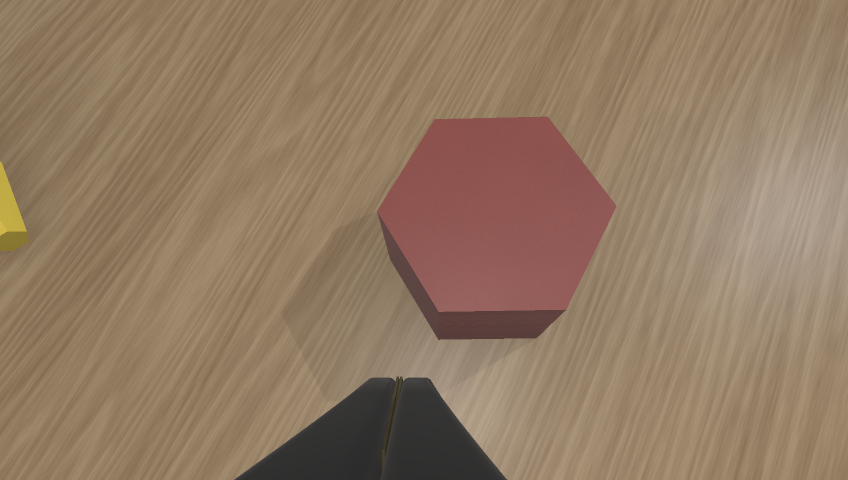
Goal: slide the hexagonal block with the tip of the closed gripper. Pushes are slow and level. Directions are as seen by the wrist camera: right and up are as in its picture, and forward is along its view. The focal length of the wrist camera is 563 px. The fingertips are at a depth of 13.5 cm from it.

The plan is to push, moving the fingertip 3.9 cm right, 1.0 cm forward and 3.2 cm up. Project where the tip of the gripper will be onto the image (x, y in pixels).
(554, 261)

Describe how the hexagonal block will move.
It slides, and turns counterclockwise by about 20° (seen from above).

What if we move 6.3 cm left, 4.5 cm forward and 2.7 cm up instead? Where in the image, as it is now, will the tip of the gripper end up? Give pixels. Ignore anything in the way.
(209, 272)

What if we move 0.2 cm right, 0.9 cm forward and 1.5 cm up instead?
(407, 326)

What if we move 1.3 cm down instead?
(399, 450)

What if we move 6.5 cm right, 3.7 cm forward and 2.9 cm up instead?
(619, 267)
